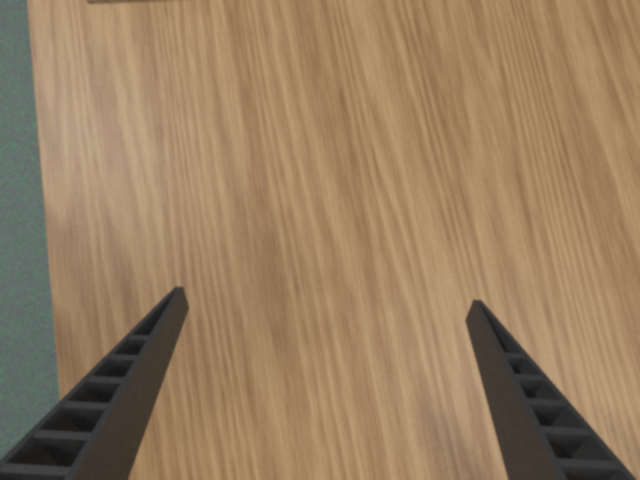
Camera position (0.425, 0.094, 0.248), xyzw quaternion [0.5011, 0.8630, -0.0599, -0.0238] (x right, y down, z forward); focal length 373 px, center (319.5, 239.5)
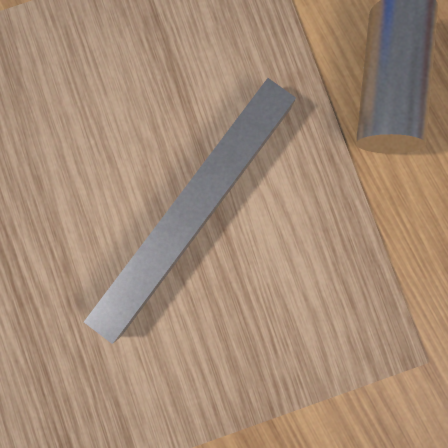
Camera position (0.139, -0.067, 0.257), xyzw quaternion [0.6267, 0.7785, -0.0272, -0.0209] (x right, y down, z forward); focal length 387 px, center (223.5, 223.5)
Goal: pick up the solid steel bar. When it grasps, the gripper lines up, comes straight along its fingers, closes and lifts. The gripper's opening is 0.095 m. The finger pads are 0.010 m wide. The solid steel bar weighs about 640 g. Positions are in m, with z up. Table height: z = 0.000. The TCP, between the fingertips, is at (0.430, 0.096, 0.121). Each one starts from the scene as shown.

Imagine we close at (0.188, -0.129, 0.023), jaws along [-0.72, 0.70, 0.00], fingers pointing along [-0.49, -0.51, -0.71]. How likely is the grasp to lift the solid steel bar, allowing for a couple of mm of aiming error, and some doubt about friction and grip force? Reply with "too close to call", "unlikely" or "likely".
unlikely

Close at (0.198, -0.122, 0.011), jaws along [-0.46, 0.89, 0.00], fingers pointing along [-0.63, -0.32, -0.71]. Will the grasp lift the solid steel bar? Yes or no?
No
